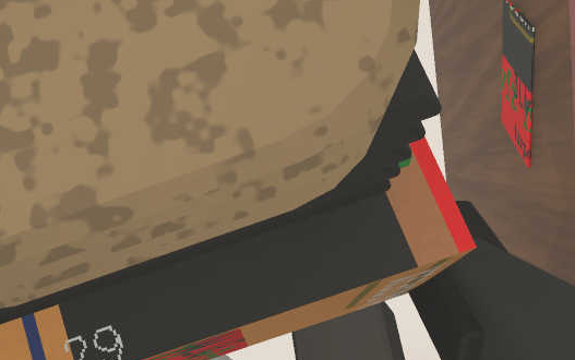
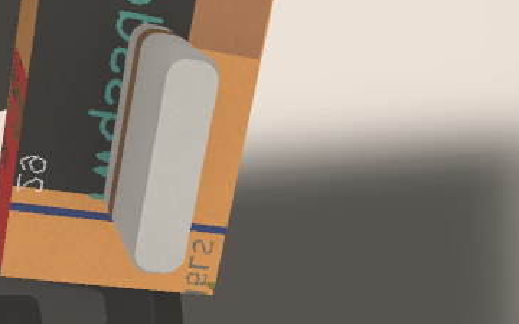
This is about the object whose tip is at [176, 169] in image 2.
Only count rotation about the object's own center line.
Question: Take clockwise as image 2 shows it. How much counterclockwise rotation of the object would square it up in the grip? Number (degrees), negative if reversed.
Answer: 17
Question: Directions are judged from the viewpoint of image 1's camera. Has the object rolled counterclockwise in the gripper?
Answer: Yes
